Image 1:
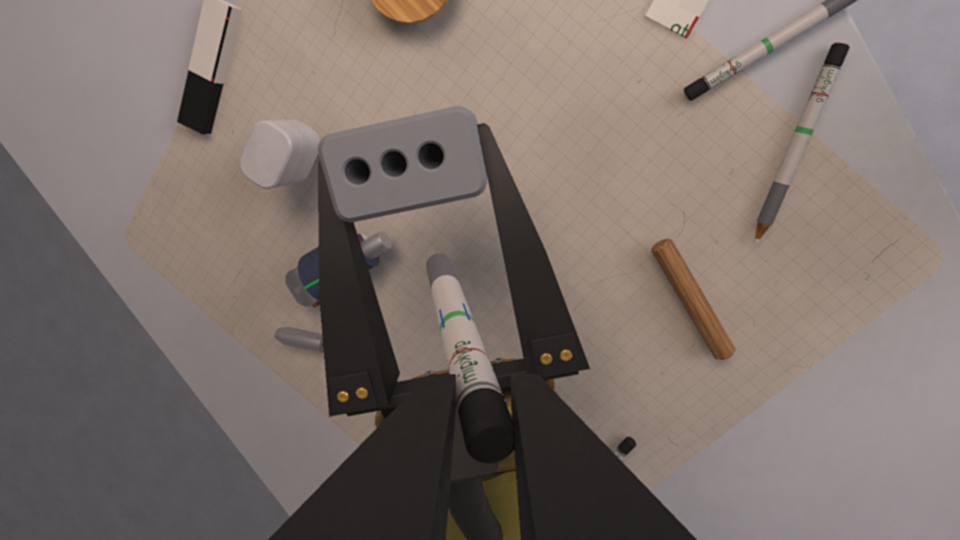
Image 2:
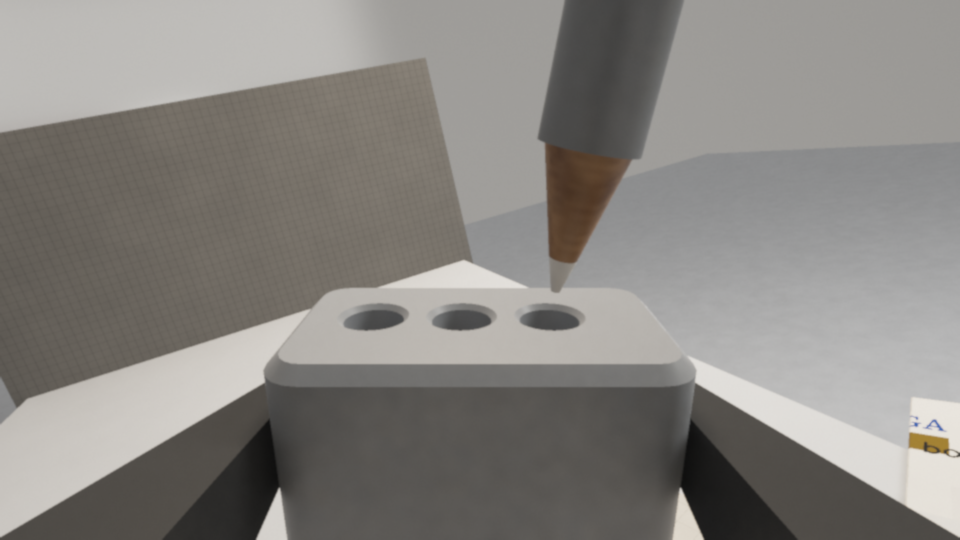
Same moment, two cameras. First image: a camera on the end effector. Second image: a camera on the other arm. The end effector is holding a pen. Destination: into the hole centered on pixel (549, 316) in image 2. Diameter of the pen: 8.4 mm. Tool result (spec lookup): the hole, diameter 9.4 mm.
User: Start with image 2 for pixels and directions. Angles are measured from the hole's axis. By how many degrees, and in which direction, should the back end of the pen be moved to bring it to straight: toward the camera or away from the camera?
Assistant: 2°, away from the camera

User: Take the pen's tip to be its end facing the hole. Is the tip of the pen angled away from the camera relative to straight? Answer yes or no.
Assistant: yes

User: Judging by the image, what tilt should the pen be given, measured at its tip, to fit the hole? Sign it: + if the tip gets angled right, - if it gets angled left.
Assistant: 10°

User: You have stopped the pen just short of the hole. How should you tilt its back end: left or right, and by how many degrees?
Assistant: Left, 10°

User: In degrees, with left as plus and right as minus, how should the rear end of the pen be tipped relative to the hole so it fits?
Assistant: +10°

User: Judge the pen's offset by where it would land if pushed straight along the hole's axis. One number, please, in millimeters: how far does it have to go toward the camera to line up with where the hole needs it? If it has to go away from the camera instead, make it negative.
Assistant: -32.8 mm
